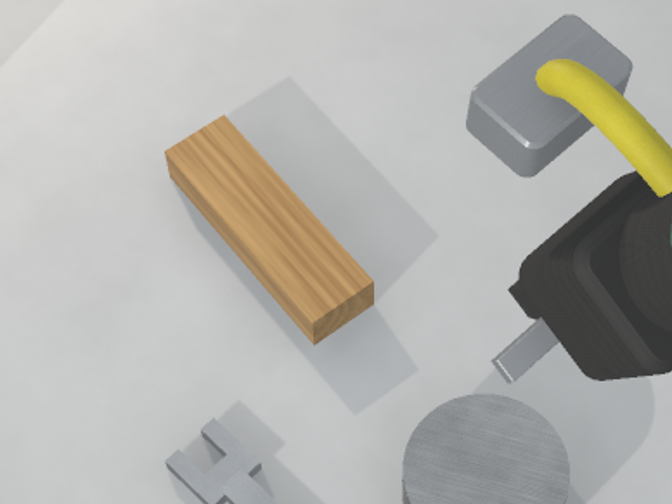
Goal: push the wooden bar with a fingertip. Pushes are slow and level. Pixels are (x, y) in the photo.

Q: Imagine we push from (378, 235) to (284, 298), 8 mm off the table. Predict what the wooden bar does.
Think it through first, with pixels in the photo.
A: In the photo, it goes mostly left.
The center of mass is at (267, 227). Projected to the push's height, it's at (268, 232).
The push's line passes below the center of mass.
Pushing left, below the center of mass, turns it clockwise.
Answer: It slides, and turns clockwise by about 30° (seen from above).
